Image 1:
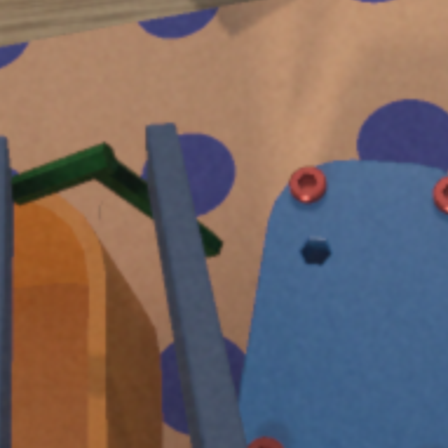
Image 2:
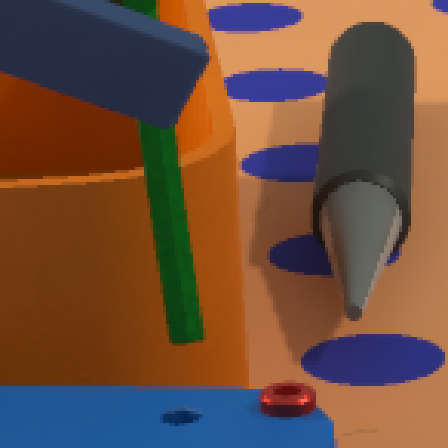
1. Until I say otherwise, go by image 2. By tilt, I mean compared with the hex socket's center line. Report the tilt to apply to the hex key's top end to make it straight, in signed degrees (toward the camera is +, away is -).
+14°
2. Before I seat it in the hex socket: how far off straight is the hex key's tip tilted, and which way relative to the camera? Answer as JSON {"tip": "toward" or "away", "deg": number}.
{"tip": "toward", "deg": 14}
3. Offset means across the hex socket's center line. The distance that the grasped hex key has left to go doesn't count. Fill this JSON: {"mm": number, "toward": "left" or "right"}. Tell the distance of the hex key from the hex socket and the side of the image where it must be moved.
{"mm": 1.1, "toward": "left"}
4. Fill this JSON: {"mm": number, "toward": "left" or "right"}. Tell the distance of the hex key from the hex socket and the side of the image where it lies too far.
{"mm": 1.1, "toward": "right"}
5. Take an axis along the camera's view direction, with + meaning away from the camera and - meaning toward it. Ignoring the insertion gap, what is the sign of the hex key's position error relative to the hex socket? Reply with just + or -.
+
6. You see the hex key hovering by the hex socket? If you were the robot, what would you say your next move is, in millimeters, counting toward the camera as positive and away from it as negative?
+15.3 mm
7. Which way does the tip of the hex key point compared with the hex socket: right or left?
Right
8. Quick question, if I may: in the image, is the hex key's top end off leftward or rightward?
It is off 5° leftward.
